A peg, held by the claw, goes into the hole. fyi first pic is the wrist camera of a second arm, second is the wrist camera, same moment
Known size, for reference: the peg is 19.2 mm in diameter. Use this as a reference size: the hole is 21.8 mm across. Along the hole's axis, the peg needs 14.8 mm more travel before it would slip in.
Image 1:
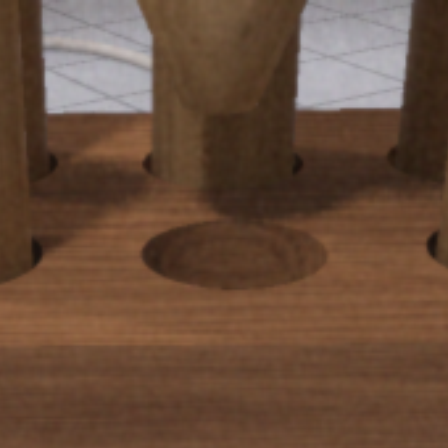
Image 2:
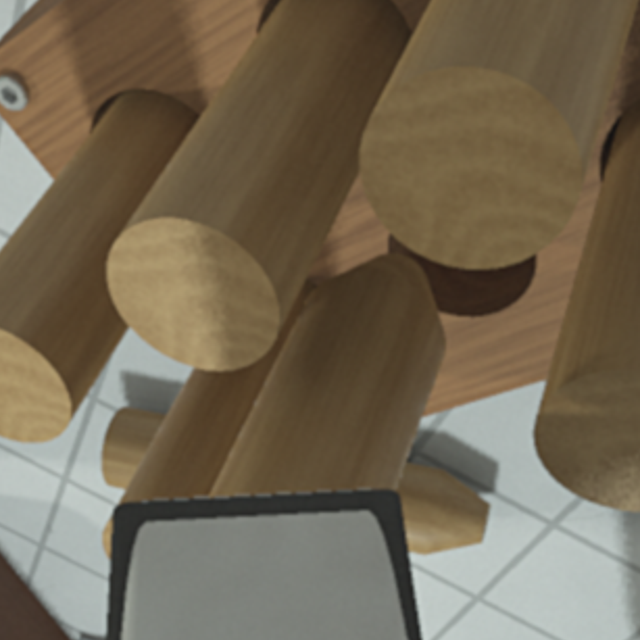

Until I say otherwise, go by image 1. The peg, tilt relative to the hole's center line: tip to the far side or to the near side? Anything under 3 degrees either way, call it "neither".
neither
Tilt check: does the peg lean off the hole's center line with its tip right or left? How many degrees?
0 degrees
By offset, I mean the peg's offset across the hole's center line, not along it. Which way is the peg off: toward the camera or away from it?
Away from the camera, 7.6 mm.
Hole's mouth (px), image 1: (234, 253)
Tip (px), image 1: (219, 103)
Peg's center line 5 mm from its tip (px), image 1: (220, 57)
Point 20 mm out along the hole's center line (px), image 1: (240, 73)
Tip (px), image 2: (395, 281)
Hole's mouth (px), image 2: (460, 256)
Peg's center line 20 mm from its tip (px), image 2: (353, 378)
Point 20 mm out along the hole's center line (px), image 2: (426, 344)
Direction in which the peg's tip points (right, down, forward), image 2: [0.33, -0.74, 0.58]
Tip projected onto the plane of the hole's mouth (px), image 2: (422, 218)
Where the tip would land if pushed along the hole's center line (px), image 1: (215, 229)
